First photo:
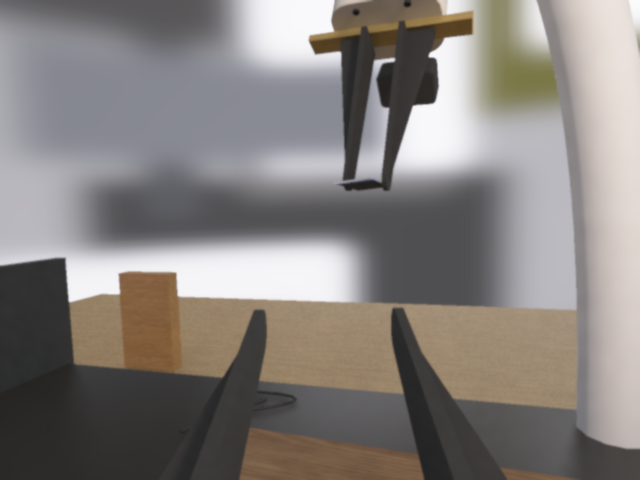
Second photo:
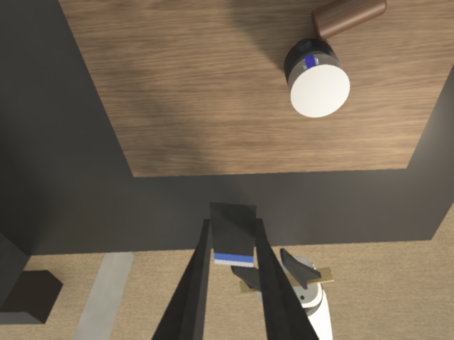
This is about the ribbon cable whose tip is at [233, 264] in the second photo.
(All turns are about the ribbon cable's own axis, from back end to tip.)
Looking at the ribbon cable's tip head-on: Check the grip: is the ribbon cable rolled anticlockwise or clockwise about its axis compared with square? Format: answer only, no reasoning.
anticlockwise
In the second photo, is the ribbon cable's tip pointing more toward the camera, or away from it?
away
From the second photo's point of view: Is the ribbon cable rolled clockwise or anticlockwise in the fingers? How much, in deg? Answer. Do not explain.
7 deg clockwise
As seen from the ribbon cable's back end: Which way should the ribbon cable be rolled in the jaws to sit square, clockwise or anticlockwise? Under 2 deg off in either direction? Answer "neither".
anticlockwise
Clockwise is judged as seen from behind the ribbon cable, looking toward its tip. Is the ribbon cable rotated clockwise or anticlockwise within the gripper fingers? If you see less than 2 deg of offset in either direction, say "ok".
clockwise
